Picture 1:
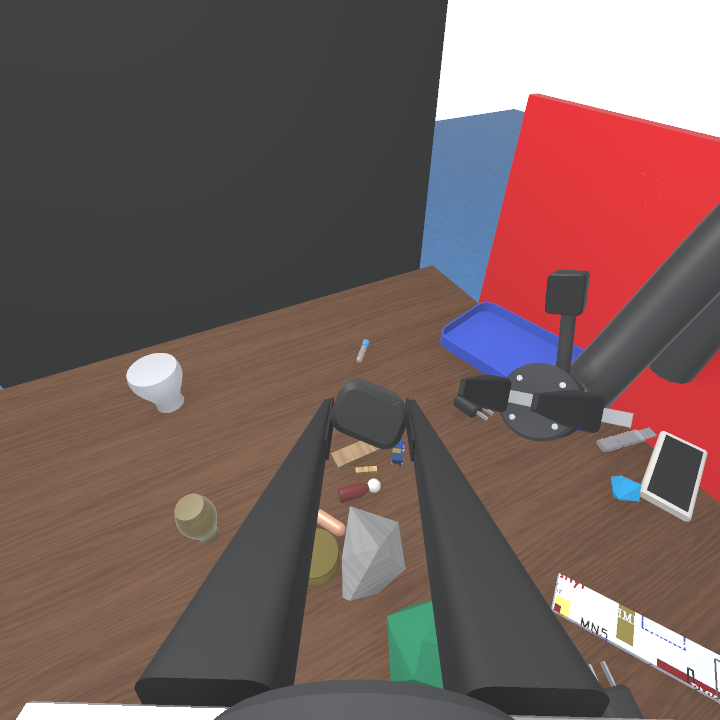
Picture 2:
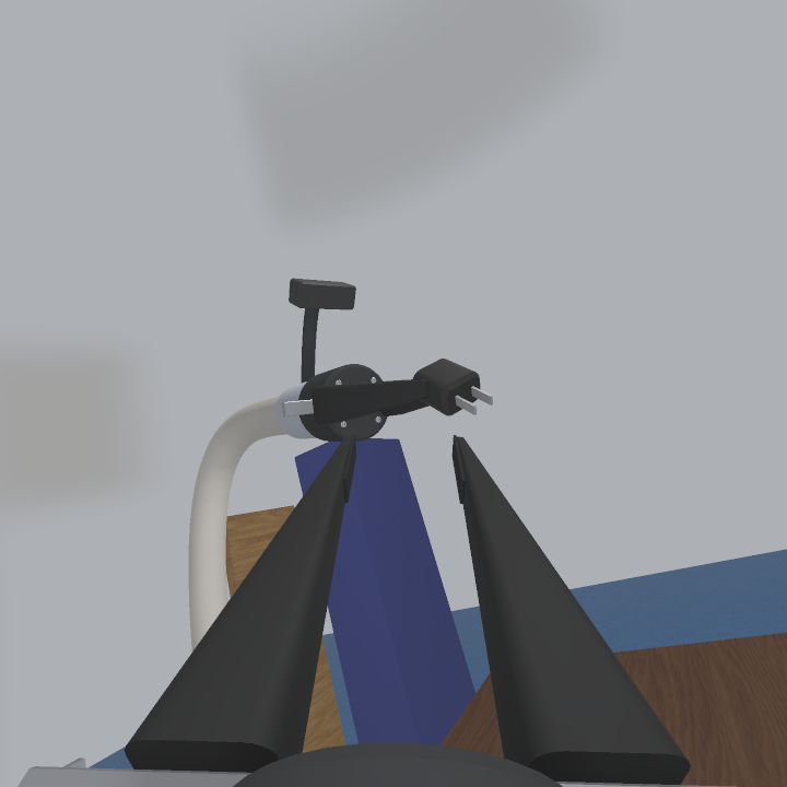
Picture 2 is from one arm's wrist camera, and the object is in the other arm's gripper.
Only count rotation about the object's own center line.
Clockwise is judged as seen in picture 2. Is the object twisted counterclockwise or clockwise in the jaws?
counterclockwise
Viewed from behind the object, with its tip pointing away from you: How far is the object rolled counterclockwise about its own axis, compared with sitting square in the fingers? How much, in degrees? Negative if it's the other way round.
-22
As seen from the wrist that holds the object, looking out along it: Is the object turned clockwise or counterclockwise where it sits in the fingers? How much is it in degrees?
clockwise, 22°
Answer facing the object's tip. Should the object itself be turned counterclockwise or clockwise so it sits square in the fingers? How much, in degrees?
clockwise, 22°
